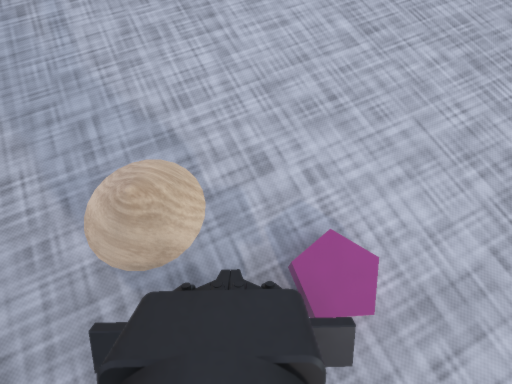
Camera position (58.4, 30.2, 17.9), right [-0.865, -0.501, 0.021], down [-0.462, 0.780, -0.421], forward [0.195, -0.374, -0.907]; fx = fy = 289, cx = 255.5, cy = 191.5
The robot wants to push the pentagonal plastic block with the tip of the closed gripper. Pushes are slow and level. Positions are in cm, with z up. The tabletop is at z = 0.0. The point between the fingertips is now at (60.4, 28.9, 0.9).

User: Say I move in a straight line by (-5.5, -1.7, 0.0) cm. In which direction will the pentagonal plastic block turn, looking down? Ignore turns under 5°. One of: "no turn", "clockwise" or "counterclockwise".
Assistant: counterclockwise

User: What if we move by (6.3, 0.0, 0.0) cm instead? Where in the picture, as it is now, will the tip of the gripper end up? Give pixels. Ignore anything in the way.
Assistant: (143, 230)

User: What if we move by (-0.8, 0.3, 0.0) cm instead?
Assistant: (240, 298)

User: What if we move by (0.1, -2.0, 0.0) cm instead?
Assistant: (248, 253)

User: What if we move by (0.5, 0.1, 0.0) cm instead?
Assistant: (222, 281)
